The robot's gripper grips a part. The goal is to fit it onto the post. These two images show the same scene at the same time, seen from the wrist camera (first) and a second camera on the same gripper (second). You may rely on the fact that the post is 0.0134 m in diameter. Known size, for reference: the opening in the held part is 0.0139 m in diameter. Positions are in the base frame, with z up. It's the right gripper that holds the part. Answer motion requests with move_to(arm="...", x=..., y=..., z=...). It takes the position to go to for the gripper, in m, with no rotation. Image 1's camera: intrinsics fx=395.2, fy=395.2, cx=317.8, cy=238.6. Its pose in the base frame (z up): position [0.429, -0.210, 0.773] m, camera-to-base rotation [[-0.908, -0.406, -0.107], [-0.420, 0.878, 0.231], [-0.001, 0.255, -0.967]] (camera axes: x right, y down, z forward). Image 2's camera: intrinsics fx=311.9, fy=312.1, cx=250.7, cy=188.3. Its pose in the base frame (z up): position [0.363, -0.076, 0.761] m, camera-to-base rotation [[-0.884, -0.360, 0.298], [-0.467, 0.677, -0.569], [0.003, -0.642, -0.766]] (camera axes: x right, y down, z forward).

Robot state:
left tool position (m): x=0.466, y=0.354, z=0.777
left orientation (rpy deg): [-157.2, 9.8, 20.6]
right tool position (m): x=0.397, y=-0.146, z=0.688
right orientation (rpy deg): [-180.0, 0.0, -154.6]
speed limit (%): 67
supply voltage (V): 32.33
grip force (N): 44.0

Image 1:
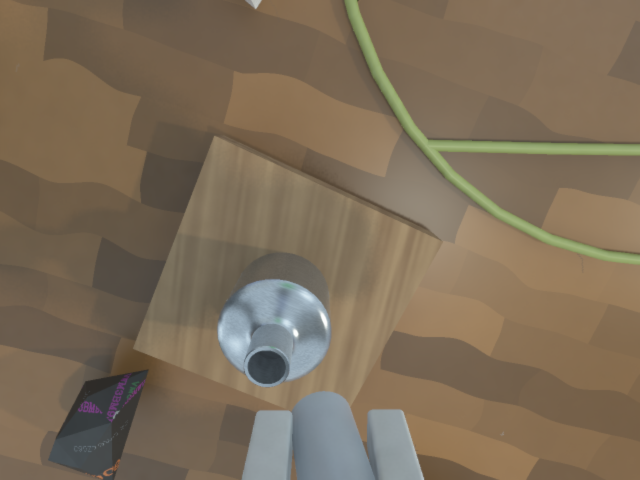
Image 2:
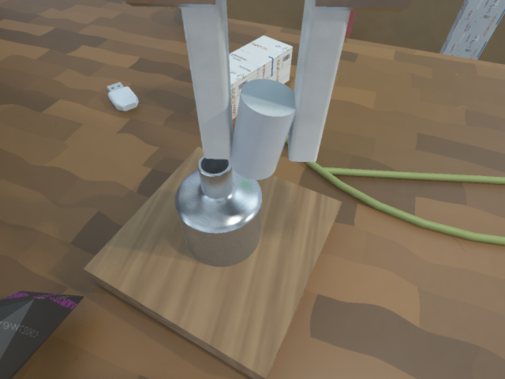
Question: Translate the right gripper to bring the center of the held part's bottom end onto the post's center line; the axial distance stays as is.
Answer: move_to(arm="right", x=0.414, y=-0.147, z=0.688)
